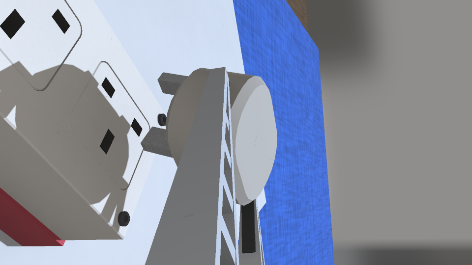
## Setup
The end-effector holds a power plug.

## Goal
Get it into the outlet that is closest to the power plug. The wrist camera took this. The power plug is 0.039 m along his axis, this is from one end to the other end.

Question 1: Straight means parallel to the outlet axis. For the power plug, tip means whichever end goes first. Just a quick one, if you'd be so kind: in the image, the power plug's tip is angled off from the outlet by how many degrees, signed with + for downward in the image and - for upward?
-16°
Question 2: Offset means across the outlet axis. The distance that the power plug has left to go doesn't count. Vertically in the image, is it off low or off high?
Low
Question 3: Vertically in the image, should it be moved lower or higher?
Higher
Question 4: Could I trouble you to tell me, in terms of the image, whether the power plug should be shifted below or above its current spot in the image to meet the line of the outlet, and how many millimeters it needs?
Above, 1 mm
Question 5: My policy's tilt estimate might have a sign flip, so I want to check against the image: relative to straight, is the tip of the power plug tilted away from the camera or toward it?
The tip is tilted away from the camera.
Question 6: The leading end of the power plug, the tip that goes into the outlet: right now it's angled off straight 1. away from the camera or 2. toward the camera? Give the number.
1
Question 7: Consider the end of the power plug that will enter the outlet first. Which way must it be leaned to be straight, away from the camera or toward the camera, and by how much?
Toward the camera, 4°
